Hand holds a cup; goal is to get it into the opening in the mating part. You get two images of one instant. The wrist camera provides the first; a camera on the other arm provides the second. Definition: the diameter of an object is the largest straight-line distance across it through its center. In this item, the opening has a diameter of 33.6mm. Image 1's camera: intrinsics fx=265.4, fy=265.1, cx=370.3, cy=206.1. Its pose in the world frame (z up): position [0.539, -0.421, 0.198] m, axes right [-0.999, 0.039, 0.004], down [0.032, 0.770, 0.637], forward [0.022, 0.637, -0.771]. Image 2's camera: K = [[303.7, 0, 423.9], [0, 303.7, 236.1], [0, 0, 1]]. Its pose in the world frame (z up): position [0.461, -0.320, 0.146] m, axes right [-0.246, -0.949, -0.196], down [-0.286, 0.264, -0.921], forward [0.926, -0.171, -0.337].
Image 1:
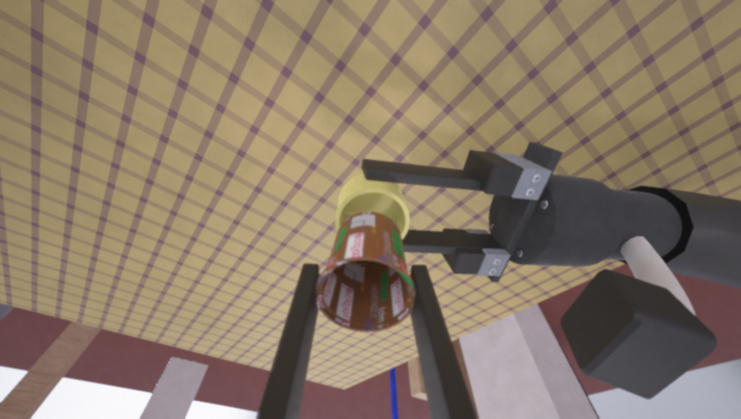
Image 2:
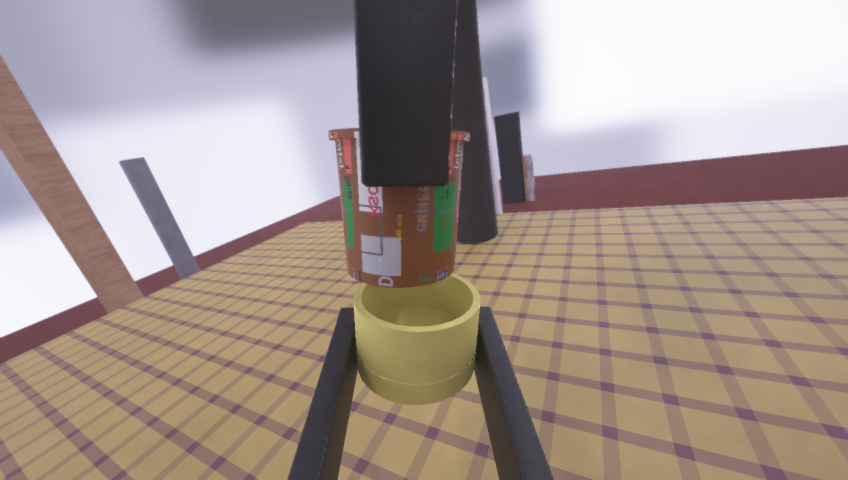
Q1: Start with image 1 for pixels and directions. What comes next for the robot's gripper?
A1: Tilt the cup's rear end 4° right, pivoting on its leading end. Shift the cup 2.2 mm right and 4.4 mm to the near side. Then guide it straight in.
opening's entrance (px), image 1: (372, 222)
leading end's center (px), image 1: (369, 239)
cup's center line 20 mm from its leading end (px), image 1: (367, 266)
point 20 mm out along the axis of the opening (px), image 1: (374, 245)
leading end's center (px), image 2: (401, 265)
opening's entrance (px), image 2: (417, 293)
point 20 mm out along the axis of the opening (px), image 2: (418, 230)
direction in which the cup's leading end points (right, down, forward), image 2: [-0.01, 0.96, 0.26]
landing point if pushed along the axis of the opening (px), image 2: (401, 291)
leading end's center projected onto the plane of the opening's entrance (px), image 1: (368, 230)
